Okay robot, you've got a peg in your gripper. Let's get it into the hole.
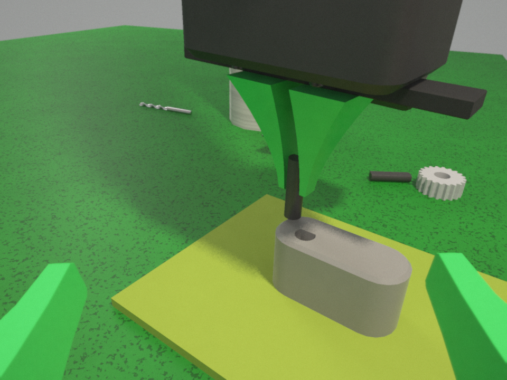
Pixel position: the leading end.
[292, 215]
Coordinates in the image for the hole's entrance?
[305, 234]
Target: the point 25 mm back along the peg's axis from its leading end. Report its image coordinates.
[296, 167]
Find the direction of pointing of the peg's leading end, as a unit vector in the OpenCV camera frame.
[-0.03, 0.87, 0.49]
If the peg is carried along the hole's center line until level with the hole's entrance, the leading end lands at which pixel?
[292, 217]
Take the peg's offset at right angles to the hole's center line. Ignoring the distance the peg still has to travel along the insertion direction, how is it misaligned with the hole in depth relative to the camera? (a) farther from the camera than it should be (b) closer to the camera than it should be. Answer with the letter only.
a
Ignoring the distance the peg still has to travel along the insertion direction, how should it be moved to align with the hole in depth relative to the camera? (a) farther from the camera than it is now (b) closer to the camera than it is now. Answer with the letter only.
b
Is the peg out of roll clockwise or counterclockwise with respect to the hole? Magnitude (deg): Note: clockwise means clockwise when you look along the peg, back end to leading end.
Clockwise, 3°
